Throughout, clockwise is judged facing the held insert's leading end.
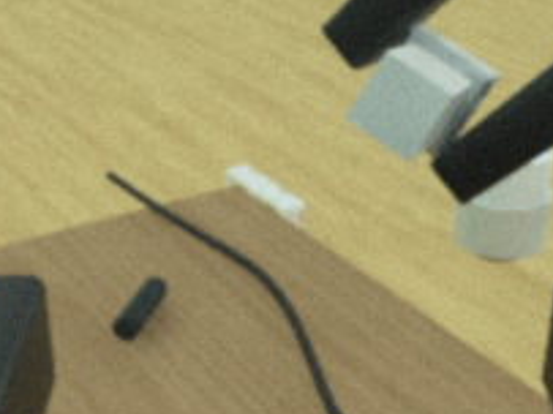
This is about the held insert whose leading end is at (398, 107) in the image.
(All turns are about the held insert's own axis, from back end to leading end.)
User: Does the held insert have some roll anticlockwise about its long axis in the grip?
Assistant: Yes
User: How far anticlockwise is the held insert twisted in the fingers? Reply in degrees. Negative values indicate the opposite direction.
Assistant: 17
